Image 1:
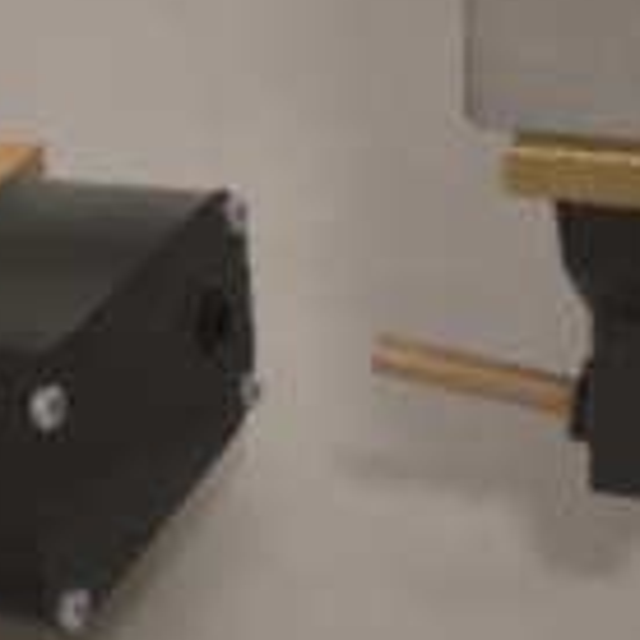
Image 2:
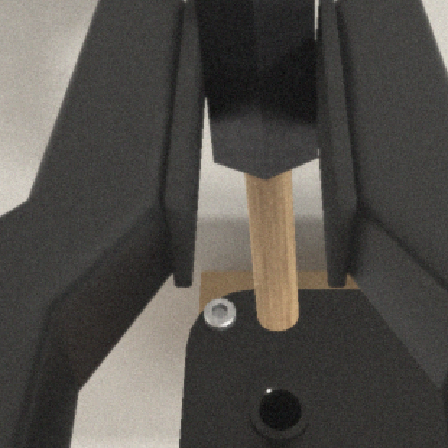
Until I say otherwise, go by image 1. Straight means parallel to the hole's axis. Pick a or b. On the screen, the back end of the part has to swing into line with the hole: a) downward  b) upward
b
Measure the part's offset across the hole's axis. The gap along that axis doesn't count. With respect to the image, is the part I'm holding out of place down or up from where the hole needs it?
down
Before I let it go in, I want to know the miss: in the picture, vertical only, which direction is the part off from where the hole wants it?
Down
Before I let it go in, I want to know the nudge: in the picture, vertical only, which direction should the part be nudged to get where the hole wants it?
Up
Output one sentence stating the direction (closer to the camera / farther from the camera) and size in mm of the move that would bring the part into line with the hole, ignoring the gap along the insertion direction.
Move it 1.8 mm closer to the camera.
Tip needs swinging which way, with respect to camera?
Away from the camera.
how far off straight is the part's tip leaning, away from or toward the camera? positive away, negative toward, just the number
-7.6°
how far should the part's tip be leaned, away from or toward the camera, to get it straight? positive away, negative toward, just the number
+7.6°
